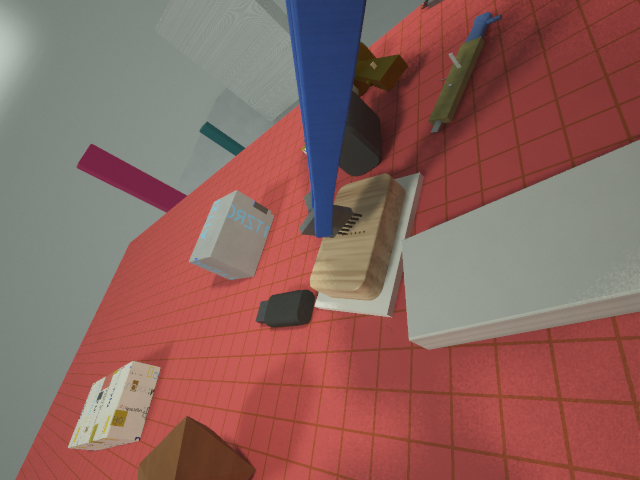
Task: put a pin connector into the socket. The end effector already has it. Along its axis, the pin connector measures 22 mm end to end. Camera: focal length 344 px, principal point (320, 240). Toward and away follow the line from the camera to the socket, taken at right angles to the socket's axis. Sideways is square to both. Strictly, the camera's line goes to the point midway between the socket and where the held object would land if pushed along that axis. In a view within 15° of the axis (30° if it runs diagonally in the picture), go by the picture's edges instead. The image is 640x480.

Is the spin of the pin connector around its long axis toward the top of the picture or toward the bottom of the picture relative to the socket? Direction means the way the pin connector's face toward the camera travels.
up
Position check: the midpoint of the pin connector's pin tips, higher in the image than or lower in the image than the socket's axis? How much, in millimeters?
higher, 2.8 mm
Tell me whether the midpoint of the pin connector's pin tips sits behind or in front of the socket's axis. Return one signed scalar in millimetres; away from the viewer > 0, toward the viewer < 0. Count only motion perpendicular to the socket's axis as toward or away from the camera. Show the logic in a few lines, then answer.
Tip at (353, 225), socket at (353, 232)
Gap along the axis ≈ 3.1 mm
Pushed straight in, it lands at (358, 228)
Its miss has a component of 1.5 px toward the viewer
Scale that way ≈ 1.4 px/mm
Offset = 1.5 / 1.4 = 1.1 mm
So: -1.1
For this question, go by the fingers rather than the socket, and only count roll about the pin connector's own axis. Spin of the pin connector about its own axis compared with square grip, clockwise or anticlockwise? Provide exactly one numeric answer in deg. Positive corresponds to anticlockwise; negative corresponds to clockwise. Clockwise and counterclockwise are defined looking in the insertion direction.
-7
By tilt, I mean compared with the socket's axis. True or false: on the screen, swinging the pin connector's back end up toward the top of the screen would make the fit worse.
False
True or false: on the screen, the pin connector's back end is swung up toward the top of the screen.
False
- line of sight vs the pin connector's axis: 54°
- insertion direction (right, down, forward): [0.71, 0.43, 0.55]
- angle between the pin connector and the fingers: 64°
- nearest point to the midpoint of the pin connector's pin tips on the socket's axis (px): (348, 229)
